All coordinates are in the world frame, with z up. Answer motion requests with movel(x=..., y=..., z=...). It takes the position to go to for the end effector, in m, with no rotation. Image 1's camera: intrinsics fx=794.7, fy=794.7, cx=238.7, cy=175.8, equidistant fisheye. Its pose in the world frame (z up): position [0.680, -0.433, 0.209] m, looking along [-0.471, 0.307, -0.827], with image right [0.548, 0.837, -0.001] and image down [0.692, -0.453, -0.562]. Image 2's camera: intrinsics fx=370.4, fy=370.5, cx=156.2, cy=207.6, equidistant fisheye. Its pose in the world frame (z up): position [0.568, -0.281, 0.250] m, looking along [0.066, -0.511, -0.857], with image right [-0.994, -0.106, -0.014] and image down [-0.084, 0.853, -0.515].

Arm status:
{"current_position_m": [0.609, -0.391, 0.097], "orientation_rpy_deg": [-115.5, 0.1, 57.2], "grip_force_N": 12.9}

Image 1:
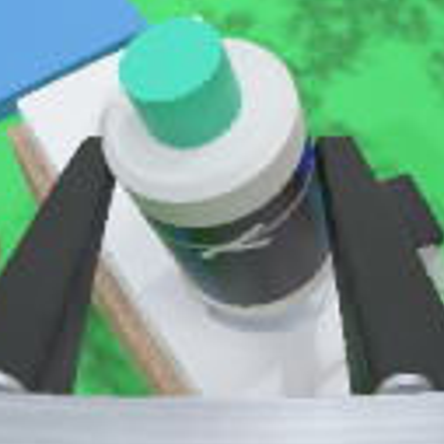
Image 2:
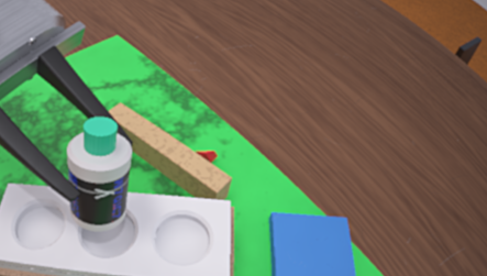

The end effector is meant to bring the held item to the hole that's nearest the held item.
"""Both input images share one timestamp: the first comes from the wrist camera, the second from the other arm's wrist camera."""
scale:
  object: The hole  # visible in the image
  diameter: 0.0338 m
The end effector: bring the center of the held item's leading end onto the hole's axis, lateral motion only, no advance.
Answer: movel(x=0.604, y=-0.387, z=0.097)
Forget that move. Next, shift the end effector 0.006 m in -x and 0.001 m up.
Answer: movel(x=0.603, y=-0.391, z=0.098)
